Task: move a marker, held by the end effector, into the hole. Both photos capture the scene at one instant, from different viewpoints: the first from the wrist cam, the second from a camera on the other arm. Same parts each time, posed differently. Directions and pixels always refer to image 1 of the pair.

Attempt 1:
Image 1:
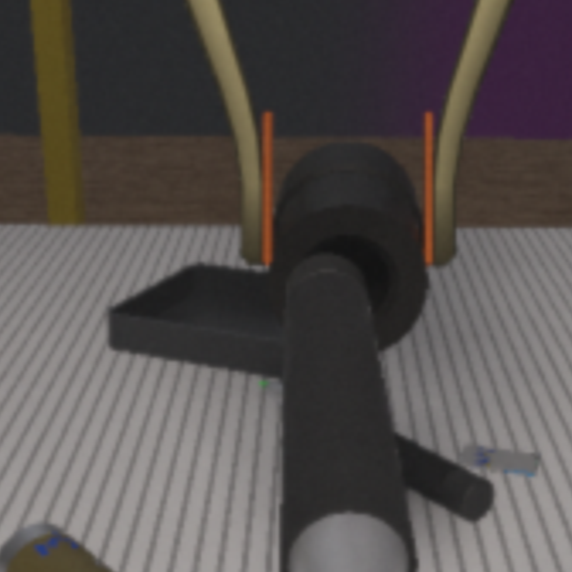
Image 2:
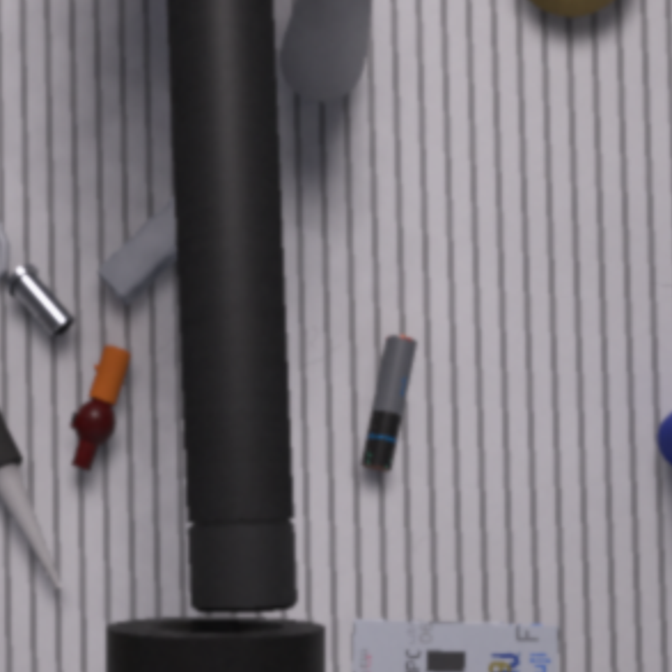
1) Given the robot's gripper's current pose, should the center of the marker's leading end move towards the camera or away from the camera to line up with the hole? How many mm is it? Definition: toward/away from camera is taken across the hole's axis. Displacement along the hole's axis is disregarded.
Towards, 1.1 mm
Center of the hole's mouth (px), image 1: (347, 284)

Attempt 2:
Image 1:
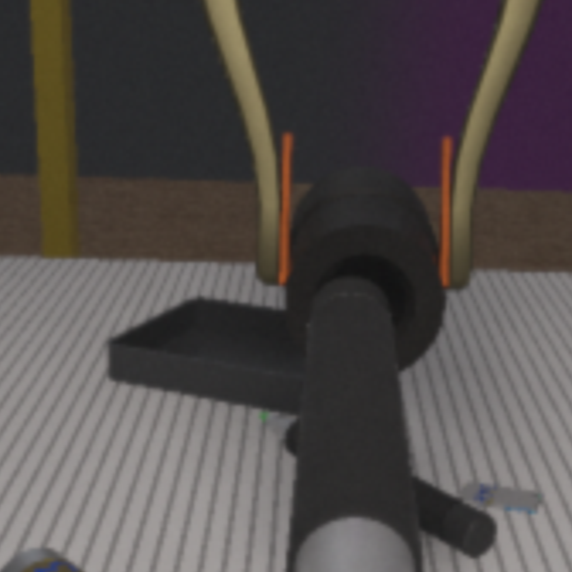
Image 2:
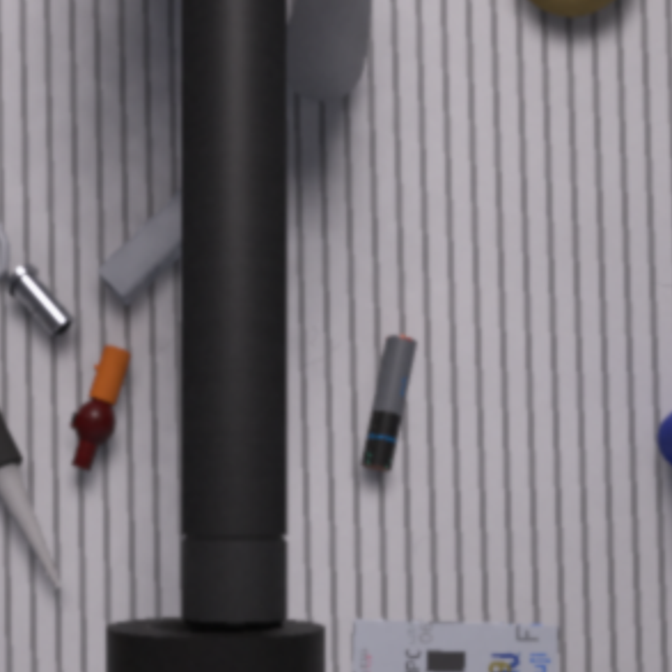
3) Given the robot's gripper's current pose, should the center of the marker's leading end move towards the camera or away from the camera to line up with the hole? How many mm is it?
Towards, 2.2 mm
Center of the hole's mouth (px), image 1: (364, 304)

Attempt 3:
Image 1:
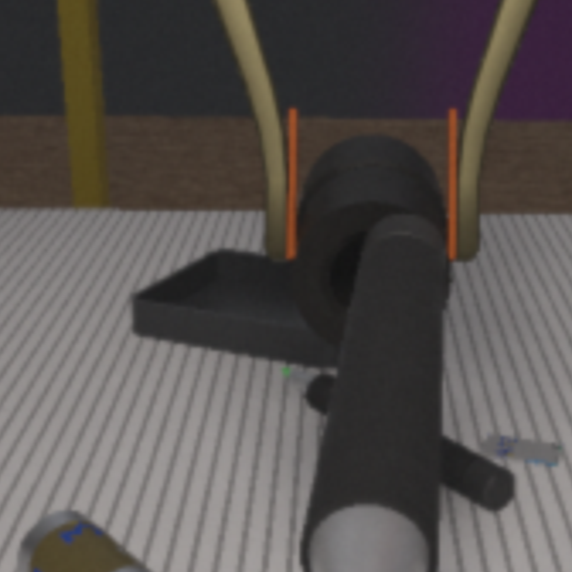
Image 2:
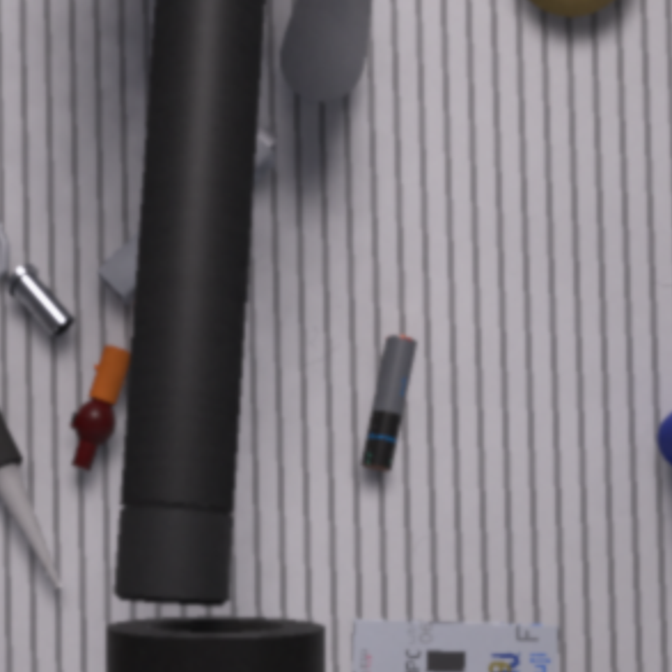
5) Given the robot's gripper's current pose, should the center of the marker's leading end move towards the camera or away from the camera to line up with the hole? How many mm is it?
Away, 7.3 mm
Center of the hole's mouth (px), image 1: (371, 280)

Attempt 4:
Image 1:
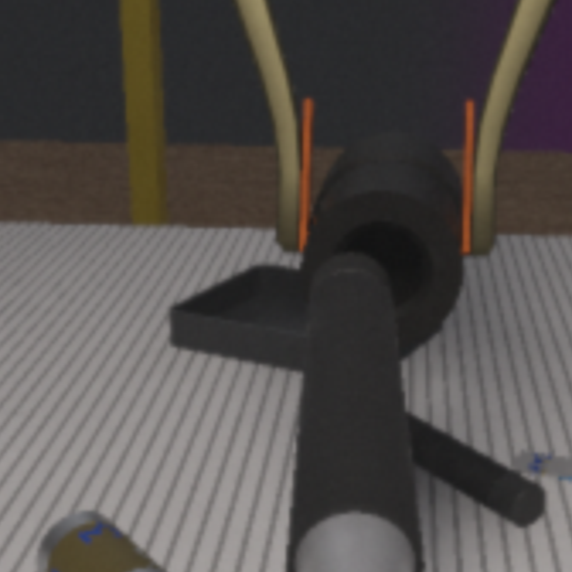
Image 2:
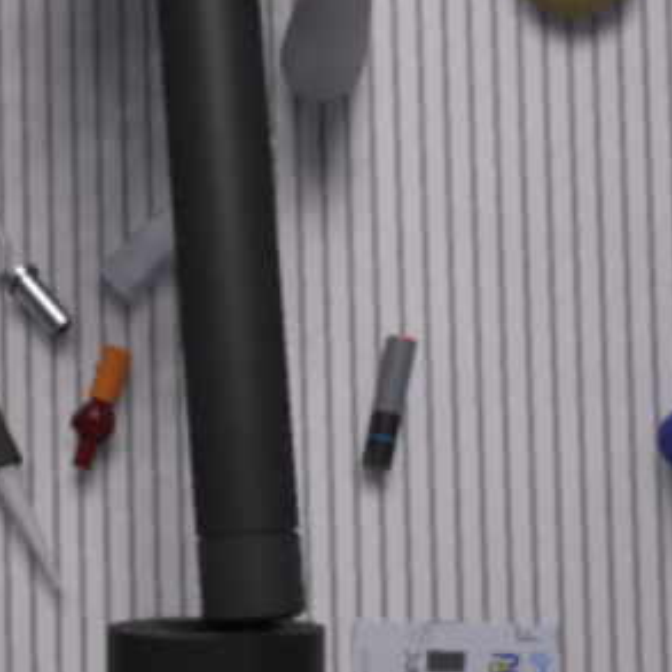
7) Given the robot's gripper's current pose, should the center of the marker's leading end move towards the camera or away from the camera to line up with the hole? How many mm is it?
Towards, 5.3 mm
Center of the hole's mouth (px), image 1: (381, 271)
